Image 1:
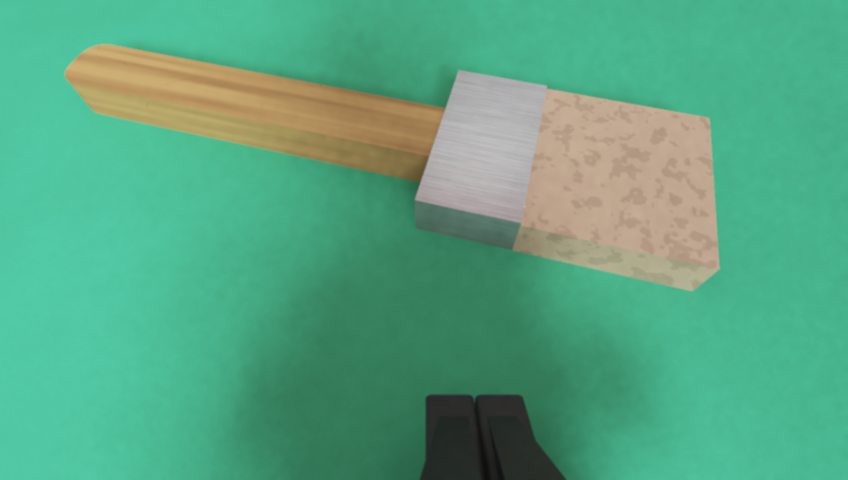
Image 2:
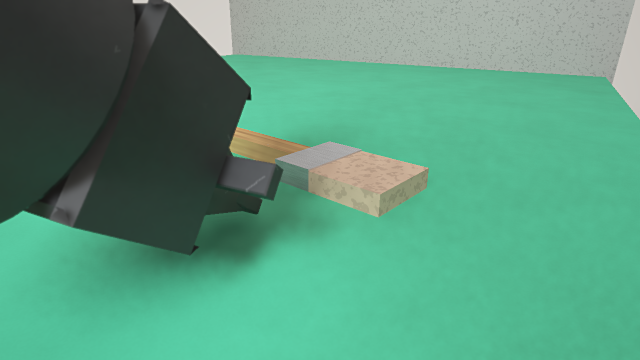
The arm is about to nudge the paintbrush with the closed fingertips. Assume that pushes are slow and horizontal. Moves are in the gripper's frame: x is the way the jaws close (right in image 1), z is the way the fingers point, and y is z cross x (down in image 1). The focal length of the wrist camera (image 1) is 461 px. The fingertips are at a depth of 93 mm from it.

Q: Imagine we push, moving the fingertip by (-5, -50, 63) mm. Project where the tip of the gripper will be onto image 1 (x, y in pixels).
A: (442, 118)

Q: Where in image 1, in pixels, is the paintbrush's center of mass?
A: (433, 145)

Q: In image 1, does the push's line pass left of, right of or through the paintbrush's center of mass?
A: Right of it

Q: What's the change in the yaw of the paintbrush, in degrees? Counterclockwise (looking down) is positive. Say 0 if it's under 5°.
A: 15
